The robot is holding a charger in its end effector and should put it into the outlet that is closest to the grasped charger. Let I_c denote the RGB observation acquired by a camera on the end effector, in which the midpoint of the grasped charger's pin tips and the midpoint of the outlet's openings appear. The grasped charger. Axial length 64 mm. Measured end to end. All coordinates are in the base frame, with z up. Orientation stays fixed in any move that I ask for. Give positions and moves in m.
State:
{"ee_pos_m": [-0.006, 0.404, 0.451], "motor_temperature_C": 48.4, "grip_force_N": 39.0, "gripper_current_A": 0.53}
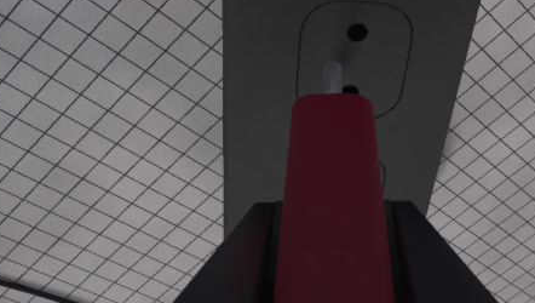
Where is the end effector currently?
[-0.006, 0.404, 0.451]
